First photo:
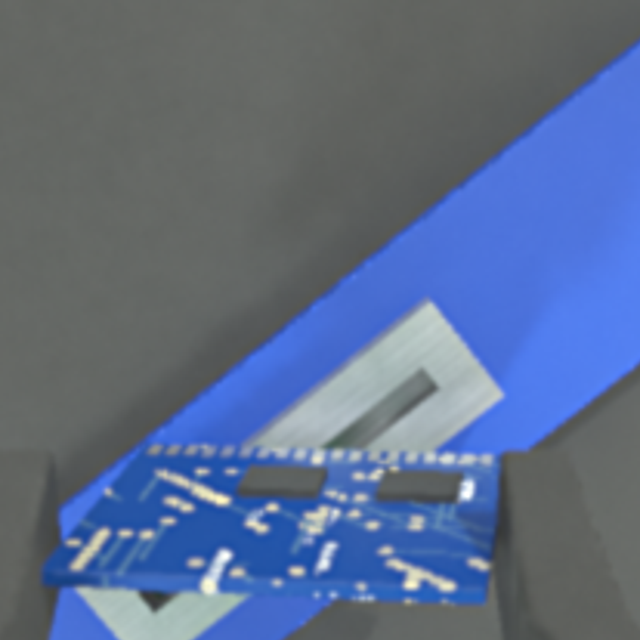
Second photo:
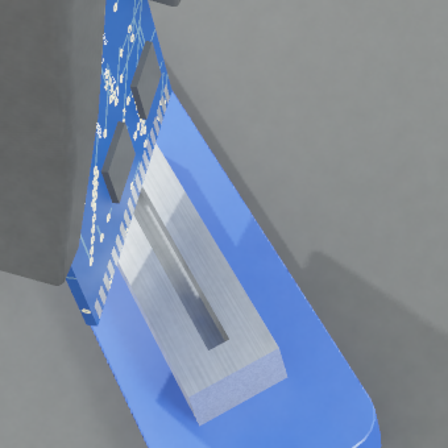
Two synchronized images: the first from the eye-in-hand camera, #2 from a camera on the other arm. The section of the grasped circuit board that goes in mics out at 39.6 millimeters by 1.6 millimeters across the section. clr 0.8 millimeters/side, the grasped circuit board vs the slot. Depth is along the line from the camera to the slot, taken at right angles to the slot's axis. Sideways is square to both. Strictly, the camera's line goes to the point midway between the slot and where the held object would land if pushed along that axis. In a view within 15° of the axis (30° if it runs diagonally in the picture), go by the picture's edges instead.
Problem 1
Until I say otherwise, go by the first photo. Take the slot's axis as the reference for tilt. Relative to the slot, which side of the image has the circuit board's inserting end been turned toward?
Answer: Right
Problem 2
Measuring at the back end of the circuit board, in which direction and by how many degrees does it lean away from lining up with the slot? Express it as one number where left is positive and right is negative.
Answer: +7.9°
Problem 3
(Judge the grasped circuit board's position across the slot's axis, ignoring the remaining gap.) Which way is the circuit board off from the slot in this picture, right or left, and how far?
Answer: Right, 4.2 mm
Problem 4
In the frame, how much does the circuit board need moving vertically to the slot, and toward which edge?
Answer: 4.9 mm, toward the bottom edge
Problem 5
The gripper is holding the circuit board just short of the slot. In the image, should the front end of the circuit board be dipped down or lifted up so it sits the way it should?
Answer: down
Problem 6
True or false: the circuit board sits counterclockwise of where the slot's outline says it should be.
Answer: False.
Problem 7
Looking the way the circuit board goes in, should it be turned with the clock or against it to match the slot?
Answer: Against it
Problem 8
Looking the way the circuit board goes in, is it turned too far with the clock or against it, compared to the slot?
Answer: With it
